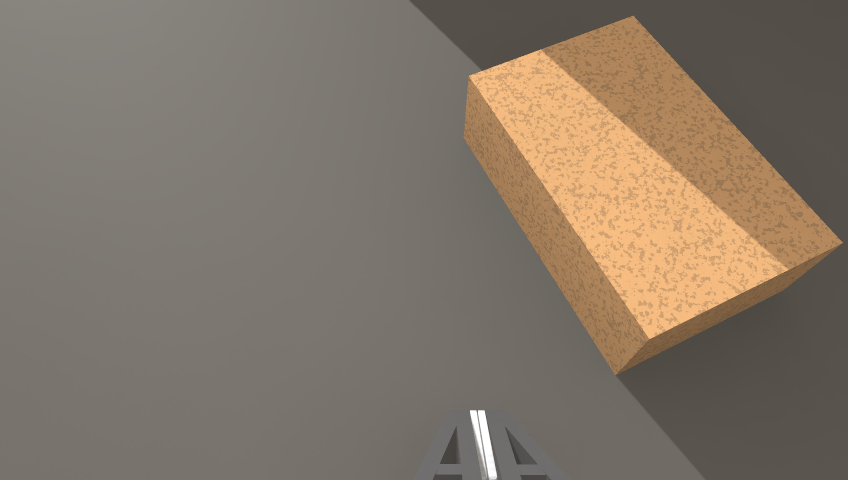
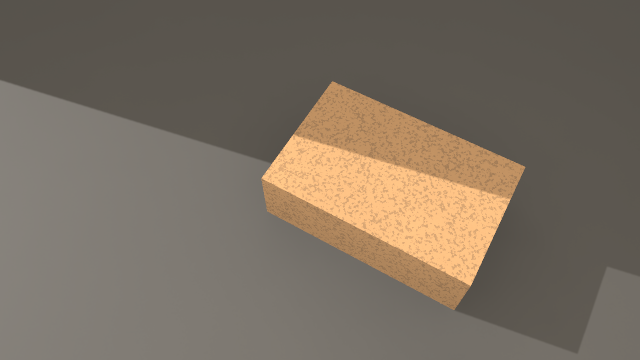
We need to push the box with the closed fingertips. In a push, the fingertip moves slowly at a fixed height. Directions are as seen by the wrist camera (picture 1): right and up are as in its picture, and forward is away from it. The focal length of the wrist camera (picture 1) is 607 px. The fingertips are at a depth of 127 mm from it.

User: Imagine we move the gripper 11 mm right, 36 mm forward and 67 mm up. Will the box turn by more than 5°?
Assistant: Yes.

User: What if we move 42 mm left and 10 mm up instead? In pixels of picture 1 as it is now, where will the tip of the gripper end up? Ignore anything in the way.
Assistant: (277, 393)
